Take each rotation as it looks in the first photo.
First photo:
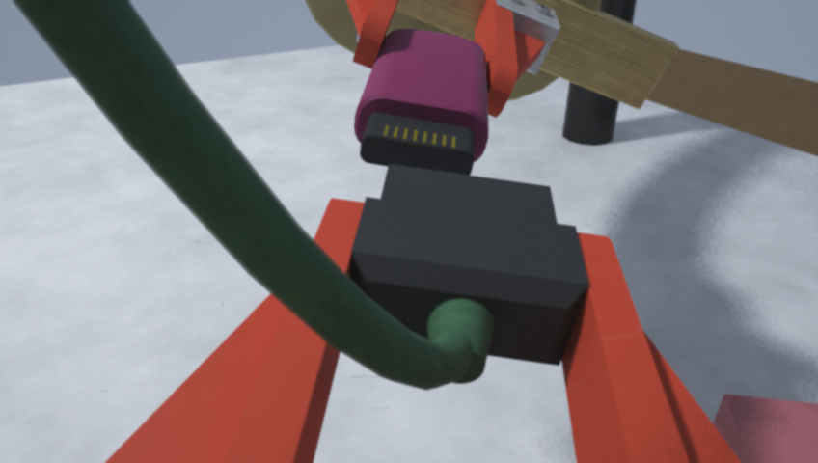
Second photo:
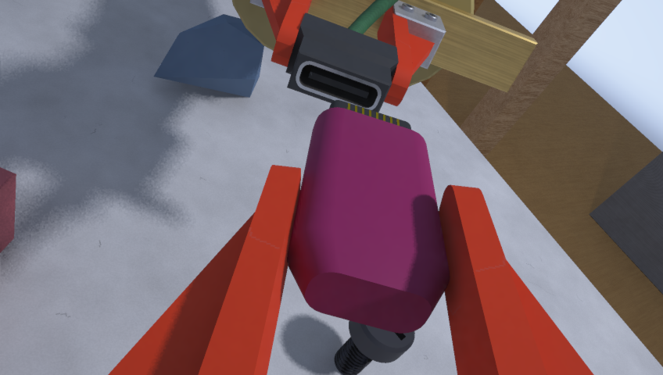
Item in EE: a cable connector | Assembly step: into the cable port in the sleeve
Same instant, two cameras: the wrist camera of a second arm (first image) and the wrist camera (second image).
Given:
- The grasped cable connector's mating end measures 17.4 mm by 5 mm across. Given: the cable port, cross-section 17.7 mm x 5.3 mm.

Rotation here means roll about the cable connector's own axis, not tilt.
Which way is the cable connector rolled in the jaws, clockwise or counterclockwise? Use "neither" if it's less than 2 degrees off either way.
counterclockwise

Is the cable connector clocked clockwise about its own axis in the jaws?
no
